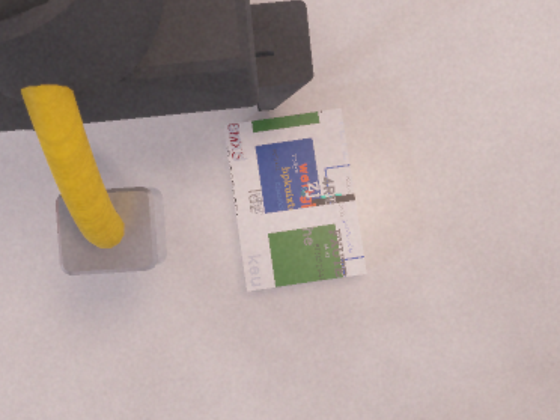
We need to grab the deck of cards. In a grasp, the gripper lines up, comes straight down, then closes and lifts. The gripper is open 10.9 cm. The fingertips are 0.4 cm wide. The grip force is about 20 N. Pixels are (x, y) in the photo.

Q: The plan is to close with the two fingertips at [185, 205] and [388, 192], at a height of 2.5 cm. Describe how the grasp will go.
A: The fingers miss it, and close on air.
